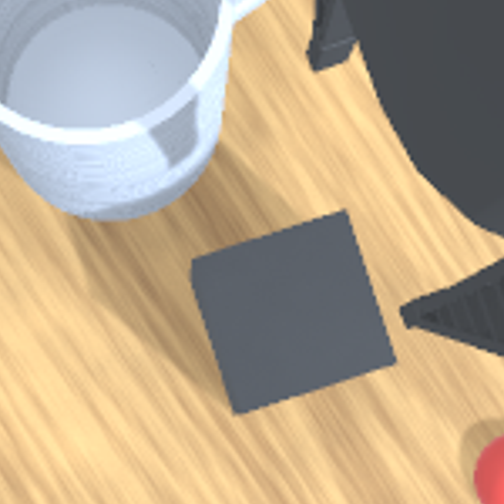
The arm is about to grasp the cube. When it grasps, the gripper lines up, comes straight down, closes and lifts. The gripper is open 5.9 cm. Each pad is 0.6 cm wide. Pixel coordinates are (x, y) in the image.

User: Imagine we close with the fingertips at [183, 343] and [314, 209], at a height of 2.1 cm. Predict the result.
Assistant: It slips out as the fingers close.
